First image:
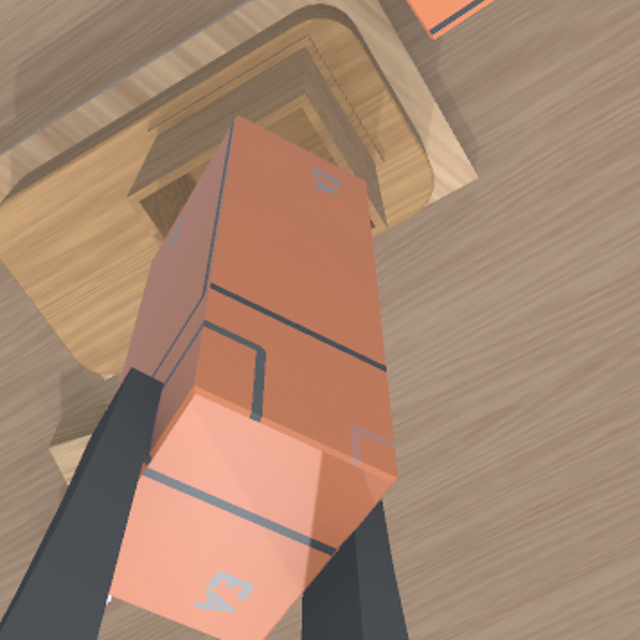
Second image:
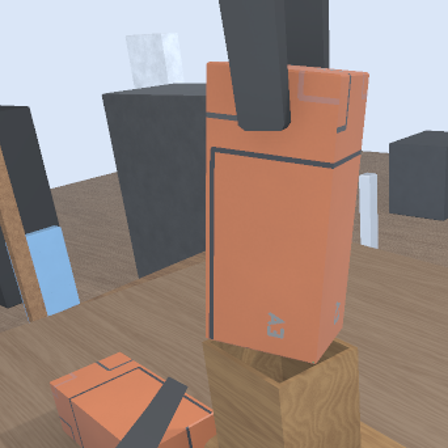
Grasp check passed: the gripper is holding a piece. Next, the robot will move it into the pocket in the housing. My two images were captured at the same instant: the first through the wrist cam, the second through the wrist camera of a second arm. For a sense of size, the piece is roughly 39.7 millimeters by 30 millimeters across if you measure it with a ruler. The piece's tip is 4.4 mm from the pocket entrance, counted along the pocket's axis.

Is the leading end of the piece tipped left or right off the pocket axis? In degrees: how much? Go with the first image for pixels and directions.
Left, 1.0 degrees
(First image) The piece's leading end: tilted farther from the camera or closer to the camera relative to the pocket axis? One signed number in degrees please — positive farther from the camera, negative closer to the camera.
-7.8
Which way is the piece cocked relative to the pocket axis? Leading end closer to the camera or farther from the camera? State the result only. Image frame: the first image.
Closer
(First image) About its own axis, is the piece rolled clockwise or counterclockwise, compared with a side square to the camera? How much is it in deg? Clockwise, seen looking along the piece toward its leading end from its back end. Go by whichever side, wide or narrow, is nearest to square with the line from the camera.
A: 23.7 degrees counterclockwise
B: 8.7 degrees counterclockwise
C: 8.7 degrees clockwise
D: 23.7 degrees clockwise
D
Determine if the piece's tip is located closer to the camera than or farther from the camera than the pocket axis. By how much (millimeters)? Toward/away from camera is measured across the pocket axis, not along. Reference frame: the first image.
Closer, 0.1 mm
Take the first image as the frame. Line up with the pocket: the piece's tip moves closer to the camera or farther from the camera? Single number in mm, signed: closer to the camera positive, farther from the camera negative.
-0.1
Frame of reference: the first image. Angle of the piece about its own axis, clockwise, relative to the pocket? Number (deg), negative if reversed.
-29.3
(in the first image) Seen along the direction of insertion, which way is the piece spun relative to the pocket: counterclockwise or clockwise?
It's spun counterclockwise.
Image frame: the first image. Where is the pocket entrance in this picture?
(257, 214)
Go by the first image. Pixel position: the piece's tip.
(256, 221)
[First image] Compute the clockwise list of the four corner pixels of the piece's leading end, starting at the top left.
(238, 117), (361, 180), (271, 314), (155, 259)
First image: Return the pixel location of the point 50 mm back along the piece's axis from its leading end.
(242, 365)
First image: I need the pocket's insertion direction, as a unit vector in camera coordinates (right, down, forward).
[0.04, -0.35, 0.94]
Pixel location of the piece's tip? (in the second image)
(276, 333)
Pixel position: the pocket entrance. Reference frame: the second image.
(277, 344)
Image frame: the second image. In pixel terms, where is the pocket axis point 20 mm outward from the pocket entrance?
(272, 293)
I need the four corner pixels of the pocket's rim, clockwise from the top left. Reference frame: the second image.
(209, 341), (276, 313), (349, 347), (279, 383)
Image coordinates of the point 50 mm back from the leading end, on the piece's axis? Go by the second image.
(284, 193)
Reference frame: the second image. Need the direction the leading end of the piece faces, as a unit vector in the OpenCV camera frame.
[-0.07, 0.91, 0.41]
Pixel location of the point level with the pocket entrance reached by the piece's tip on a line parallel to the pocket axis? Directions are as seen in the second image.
(277, 344)
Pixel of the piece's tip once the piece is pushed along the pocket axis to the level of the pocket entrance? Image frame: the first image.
(257, 213)
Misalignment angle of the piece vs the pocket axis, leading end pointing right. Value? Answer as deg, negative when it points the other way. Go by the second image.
-7.9
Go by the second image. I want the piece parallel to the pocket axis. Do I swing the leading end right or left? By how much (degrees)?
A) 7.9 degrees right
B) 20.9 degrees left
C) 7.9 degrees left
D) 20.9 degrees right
A
